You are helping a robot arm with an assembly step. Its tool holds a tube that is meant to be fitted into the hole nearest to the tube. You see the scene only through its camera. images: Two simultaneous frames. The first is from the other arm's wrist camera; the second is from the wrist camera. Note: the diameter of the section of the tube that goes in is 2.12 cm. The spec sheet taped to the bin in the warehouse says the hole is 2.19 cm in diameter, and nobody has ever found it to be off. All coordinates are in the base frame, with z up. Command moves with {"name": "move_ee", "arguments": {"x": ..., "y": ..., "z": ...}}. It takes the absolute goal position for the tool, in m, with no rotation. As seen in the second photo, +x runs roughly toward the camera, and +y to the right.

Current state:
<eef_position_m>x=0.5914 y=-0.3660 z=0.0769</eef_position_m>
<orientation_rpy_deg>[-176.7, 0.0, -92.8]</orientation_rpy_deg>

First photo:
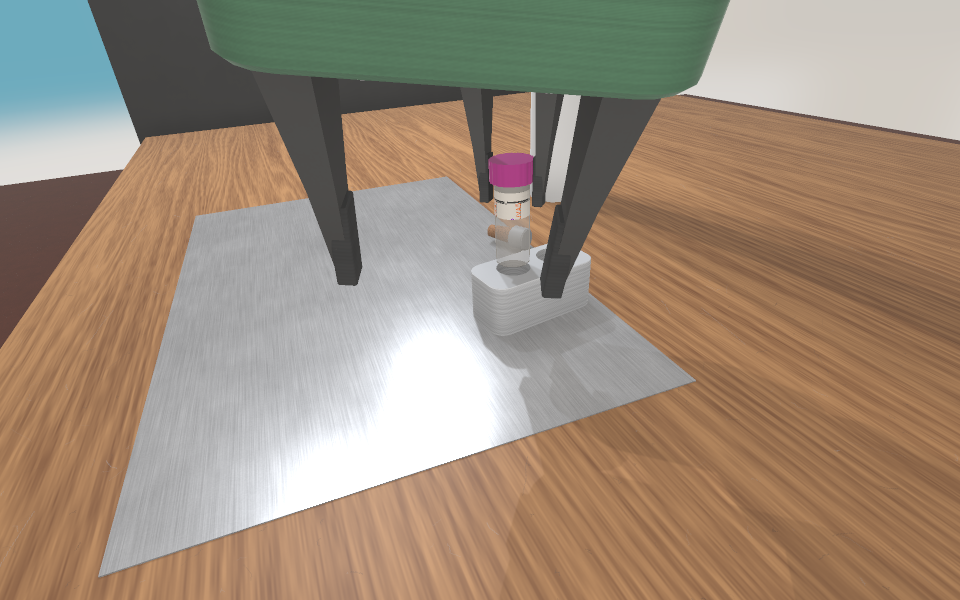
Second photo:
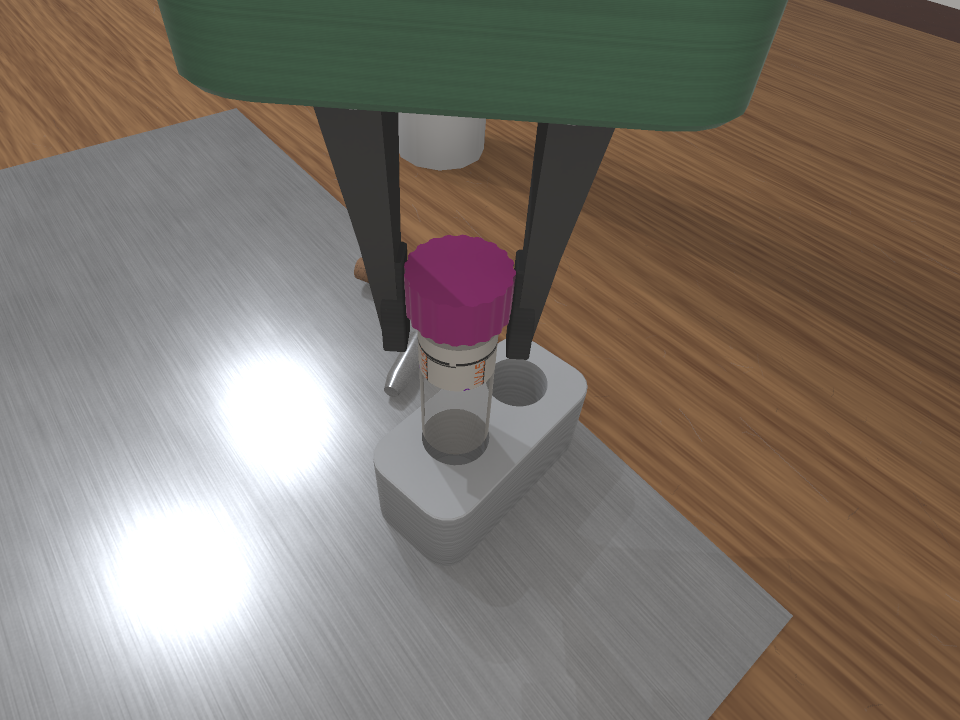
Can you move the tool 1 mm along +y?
{"name": "move_ee", "arguments": {"x": 0.5914, "y": -0.3650, "z": 0.0769}}
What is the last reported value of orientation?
[-176.7, 0.0, -92.8]
